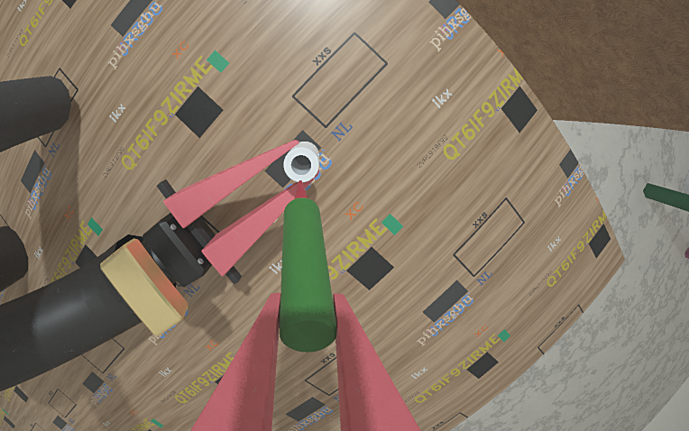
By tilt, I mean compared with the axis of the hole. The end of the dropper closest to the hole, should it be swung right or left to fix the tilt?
It should be swung right.
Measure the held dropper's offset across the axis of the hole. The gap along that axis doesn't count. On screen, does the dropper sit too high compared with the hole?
No
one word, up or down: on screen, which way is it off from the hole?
down
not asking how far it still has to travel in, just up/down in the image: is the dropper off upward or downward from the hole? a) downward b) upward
a
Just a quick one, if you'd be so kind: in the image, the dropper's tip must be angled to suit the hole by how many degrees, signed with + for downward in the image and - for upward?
+13°
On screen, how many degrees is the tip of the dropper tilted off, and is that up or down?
13°, up
